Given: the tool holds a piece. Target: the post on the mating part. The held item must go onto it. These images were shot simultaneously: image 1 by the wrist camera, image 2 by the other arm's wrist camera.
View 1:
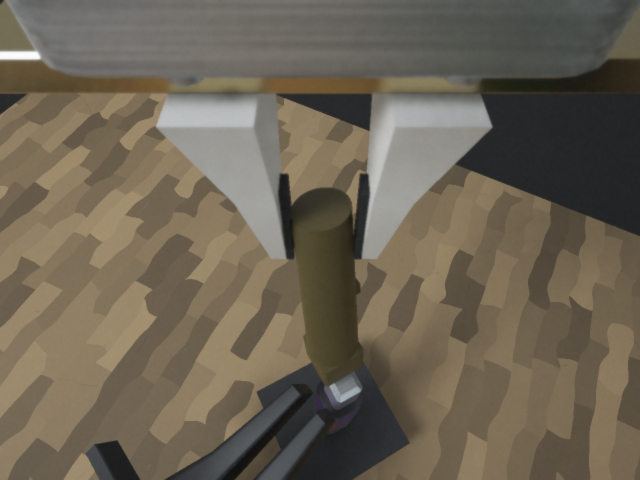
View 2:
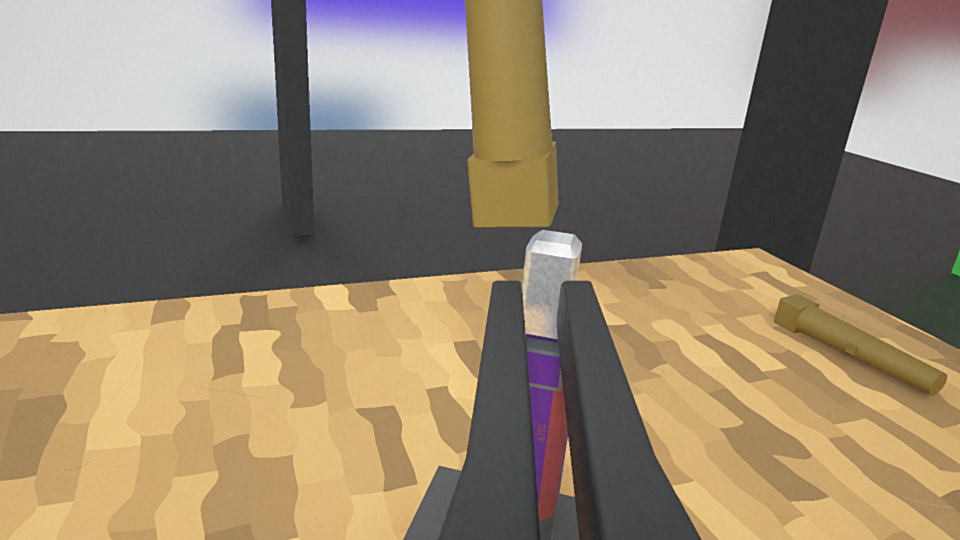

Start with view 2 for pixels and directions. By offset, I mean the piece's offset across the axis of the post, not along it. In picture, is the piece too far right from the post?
No
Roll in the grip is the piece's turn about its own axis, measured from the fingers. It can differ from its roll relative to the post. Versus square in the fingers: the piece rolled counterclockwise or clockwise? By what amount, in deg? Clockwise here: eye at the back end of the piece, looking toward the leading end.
counterclockwise, 30°
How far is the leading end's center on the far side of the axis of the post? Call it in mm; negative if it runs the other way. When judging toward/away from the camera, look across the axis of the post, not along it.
1.4
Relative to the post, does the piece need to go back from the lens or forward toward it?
Forward toward the lens, 1.4 mm.
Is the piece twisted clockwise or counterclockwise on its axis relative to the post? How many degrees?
counterclockwise, 2°
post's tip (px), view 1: [344, 381]
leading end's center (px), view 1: [334, 358]
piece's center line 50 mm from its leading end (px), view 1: [328, 291]
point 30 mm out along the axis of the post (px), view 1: [352, 362]
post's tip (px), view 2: [555, 237]
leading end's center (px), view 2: [517, 215]
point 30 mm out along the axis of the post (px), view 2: [573, 93]
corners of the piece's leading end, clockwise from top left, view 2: [488, 205], [559, 204], [550, 227], [472, 228]
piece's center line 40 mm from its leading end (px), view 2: [504, 16]
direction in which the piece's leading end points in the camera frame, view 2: [0.08, 0.92, 0.38]
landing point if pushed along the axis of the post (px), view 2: [515, 231]
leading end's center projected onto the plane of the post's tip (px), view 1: [333, 360]
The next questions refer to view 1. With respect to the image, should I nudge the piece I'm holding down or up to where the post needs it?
down
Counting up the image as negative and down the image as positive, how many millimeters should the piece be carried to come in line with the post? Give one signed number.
+7.8 mm
